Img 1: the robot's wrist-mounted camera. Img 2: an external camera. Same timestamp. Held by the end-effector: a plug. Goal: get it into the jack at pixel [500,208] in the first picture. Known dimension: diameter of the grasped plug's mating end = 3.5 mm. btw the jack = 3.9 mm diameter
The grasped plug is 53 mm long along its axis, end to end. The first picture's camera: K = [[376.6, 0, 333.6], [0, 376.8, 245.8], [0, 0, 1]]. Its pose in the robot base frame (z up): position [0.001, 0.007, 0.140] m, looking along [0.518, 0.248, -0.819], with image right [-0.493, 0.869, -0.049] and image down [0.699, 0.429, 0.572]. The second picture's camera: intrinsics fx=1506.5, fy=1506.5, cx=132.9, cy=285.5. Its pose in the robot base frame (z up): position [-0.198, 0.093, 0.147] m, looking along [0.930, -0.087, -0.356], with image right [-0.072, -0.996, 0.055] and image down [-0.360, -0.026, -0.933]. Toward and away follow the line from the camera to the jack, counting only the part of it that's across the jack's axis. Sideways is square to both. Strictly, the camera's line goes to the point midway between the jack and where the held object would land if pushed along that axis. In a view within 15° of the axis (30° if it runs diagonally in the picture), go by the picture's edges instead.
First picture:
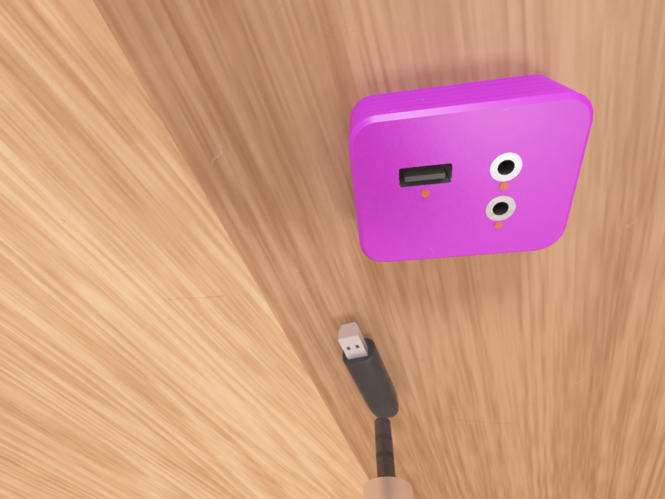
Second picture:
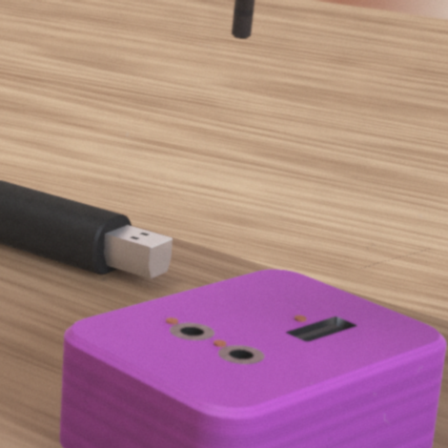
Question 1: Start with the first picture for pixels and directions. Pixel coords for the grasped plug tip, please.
(382, 419)

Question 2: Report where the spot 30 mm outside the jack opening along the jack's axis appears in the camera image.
(551, 287)

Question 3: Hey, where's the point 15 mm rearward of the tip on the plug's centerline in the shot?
(387, 495)

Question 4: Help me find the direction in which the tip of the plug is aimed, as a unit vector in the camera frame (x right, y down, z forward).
[0.04, -0.53, 0.85]

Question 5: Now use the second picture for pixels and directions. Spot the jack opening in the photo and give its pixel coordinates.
(192, 331)

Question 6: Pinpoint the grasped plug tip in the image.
(240, 37)

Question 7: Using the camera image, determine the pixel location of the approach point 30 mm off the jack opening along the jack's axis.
(205, 150)

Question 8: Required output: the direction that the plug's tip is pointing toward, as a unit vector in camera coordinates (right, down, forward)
[-0.08, 0.91, 0.40]

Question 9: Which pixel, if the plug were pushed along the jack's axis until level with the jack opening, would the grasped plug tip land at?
(223, 246)

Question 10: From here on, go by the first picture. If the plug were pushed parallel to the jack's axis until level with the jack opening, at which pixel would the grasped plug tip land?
(374, 296)

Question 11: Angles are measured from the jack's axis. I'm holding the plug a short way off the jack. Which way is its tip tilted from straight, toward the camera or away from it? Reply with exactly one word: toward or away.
away

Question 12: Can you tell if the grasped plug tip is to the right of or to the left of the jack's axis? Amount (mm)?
left, 38 mm

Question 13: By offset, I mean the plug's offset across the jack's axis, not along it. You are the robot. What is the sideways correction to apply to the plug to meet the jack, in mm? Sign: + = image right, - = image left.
+38 mm

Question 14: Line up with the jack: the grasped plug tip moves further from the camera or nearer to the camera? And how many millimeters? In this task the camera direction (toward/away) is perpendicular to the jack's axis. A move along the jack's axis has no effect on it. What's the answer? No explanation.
nearer, 19 mm

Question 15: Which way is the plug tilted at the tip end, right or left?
Left

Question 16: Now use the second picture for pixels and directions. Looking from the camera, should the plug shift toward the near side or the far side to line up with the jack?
Near side

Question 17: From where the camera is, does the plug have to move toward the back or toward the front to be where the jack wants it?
front

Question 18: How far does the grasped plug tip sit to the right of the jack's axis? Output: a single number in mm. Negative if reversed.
4

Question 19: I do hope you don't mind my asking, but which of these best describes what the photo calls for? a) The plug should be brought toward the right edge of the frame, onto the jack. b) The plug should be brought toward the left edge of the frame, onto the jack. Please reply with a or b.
b
